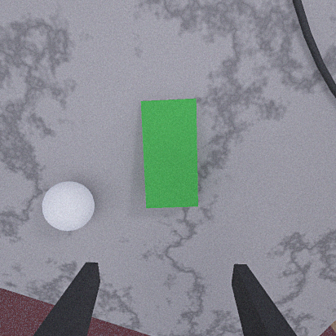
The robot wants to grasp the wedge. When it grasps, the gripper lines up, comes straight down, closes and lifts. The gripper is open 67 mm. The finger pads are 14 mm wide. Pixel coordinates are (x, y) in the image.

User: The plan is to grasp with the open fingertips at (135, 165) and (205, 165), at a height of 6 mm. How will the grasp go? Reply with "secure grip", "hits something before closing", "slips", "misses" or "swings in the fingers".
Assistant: secure grip
